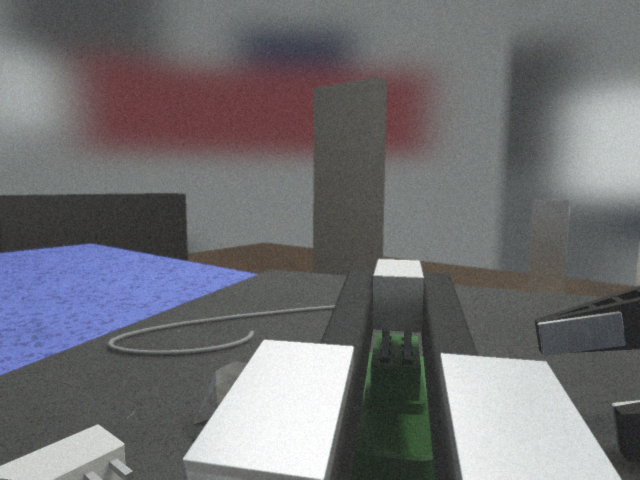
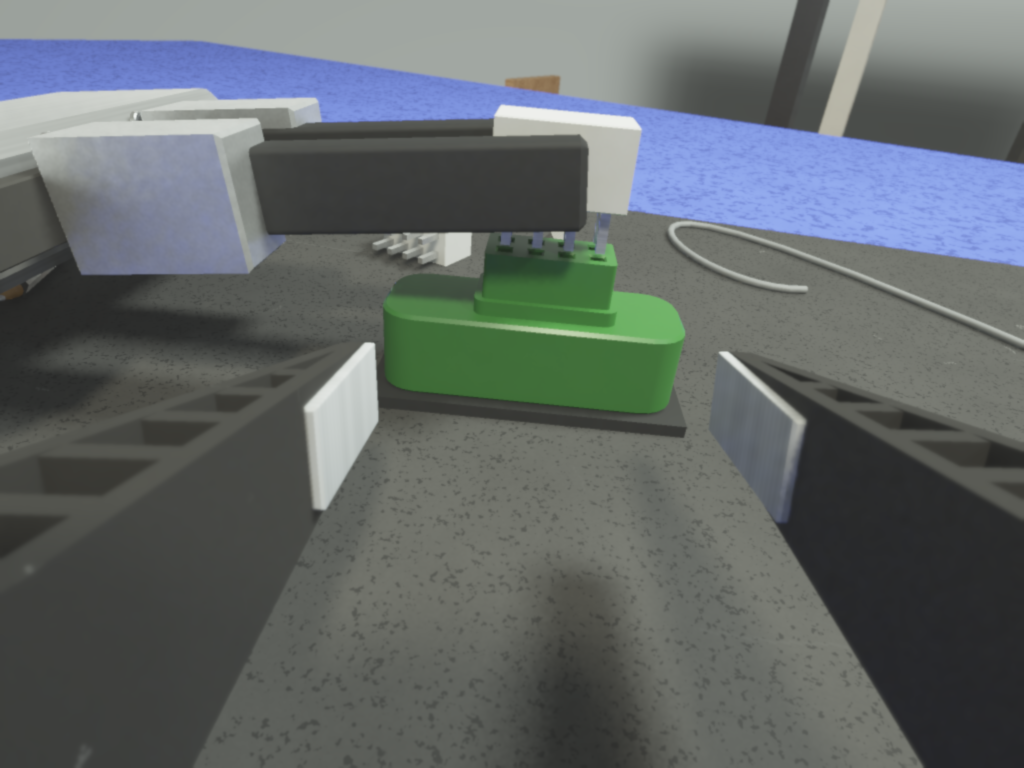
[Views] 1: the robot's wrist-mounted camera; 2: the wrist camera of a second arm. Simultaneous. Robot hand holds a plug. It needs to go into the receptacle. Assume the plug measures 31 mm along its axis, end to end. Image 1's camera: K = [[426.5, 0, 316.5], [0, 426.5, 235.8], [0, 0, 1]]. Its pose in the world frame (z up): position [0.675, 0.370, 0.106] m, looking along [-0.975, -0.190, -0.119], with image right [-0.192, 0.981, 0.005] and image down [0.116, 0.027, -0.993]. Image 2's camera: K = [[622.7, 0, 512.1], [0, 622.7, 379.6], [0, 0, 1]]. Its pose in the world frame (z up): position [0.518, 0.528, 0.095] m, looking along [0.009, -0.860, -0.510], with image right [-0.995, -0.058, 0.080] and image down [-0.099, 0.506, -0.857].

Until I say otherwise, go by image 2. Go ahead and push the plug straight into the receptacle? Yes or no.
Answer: Yes. It's lined up and straight, so guide it straight in.
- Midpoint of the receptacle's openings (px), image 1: (396,348)
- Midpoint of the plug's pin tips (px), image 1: (396,344)
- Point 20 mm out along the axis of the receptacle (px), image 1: (397,298)
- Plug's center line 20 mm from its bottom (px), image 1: (397,294)
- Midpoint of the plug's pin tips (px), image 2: (552,243)
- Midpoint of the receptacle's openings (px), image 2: (551,248)
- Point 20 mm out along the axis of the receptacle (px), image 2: (560,169)
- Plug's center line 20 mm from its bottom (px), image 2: (562,163)
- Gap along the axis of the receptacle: 2 mm
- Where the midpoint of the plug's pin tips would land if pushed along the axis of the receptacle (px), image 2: (552,248)
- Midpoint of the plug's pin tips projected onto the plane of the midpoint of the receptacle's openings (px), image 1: (396,348)
